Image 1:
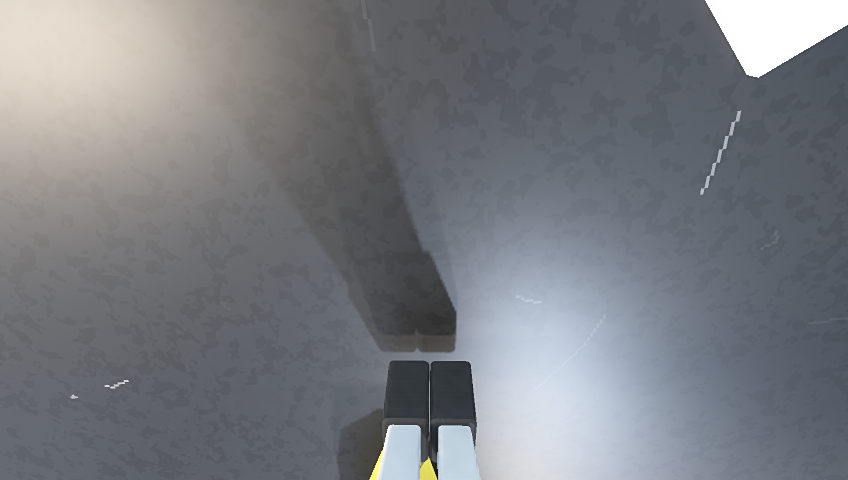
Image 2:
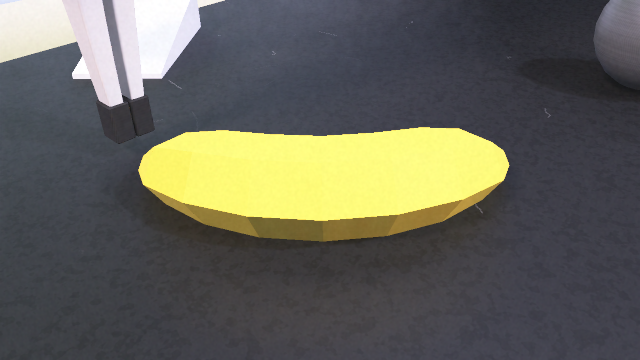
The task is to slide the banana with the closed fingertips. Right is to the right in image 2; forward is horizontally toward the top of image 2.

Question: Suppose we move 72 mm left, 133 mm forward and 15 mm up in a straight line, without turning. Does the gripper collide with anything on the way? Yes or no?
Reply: No
